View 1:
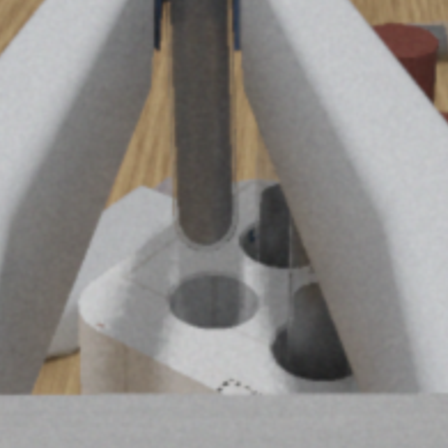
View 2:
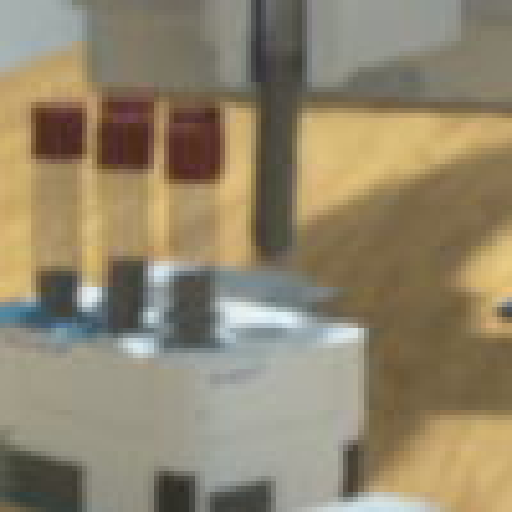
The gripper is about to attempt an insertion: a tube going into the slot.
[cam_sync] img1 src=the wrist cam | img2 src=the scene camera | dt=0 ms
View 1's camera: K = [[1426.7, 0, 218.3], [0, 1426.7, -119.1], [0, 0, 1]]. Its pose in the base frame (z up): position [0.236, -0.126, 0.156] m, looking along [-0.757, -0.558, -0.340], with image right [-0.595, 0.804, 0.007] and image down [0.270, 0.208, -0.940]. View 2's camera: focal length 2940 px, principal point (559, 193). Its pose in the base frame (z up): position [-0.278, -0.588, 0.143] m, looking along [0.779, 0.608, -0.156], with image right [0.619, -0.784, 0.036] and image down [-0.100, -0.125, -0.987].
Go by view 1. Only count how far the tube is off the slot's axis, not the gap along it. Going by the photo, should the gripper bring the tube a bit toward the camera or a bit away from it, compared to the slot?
A bit away from the camera, 4.0 mm.
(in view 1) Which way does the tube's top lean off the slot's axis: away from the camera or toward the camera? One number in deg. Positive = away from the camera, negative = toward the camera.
0
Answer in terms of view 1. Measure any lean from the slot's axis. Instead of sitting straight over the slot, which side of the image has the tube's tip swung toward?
Right
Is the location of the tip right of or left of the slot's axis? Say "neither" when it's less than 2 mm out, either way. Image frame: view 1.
neither
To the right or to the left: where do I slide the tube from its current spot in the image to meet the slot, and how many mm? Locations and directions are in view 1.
To the right, 1.1 mm
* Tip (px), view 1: (206, 246)
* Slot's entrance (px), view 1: (214, 299)
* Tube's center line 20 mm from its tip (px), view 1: (202, 113)
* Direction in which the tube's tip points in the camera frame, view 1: [0.02, 0.94, 0.33]
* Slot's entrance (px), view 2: (260, 329)
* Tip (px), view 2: (270, 263)
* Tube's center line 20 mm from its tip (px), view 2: (275, 155)
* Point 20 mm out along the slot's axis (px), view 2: (262, 220)
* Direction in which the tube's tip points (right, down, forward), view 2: [-0.07, 0.98, 0.16]
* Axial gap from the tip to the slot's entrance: 11.4 mm
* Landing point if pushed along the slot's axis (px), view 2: (269, 325)
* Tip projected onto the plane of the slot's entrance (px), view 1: (206, 317)
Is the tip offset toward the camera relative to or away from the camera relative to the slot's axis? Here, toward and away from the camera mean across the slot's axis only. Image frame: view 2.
Away
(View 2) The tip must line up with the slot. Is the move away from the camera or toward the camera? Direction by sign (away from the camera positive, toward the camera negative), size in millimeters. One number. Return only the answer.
-3.8
